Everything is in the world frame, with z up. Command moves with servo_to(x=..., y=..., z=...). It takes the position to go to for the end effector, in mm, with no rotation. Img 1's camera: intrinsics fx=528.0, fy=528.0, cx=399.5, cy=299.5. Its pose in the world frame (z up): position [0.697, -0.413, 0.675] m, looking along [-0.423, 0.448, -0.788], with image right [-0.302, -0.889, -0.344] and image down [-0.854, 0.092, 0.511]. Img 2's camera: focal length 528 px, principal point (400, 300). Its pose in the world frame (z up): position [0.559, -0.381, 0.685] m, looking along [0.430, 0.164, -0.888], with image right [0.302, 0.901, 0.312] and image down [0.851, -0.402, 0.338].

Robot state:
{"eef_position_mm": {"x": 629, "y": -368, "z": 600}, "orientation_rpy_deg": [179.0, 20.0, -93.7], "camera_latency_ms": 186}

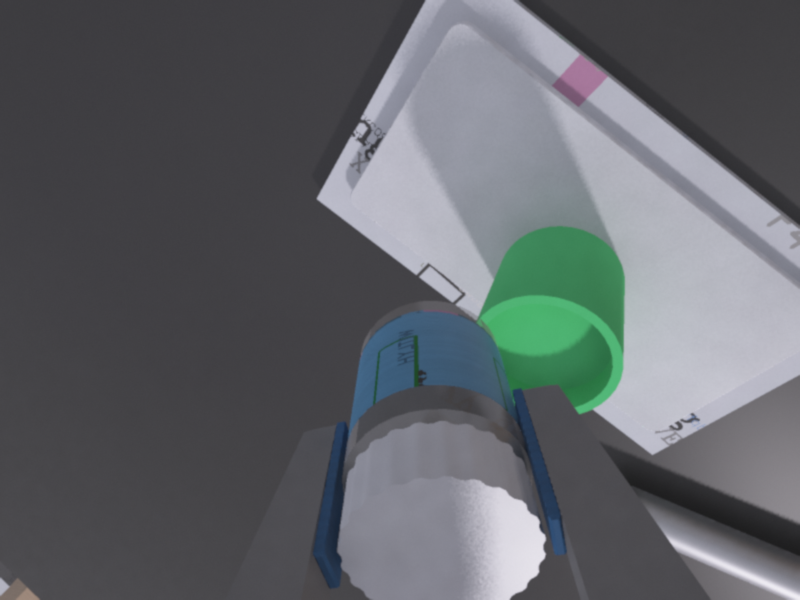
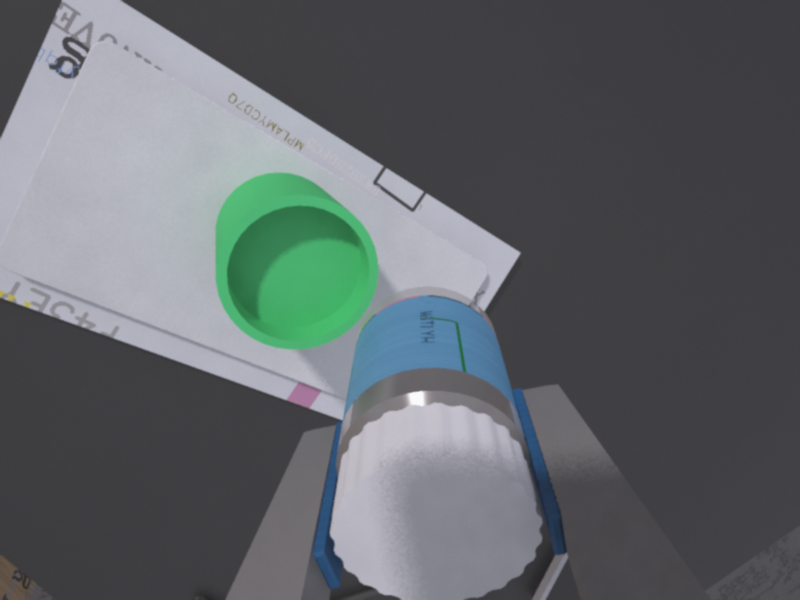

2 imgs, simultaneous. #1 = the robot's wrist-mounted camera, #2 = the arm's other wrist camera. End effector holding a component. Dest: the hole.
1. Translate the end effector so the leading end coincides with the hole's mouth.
servo_to(x=609, y=-389, z=575)
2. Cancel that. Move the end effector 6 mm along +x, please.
servo_to(x=635, y=-368, z=600)
